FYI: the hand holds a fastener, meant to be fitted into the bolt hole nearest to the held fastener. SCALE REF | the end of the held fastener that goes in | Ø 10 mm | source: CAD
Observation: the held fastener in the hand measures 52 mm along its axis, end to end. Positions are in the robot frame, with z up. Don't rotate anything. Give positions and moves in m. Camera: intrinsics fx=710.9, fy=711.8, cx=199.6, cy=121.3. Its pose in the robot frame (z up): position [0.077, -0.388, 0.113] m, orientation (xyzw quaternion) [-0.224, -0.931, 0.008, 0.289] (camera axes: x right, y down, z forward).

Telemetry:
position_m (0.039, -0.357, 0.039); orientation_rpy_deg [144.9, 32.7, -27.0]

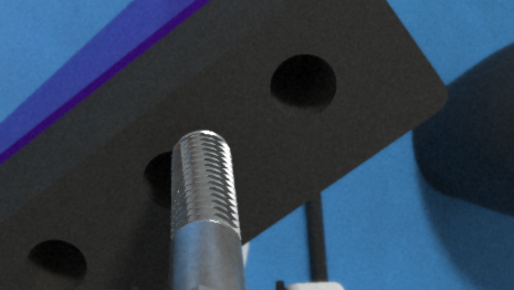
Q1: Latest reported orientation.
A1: [144.9, 32.7, -27.0]
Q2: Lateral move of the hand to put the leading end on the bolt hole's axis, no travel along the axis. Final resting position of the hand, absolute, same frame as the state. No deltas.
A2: (0.043, -0.355, 0.035)
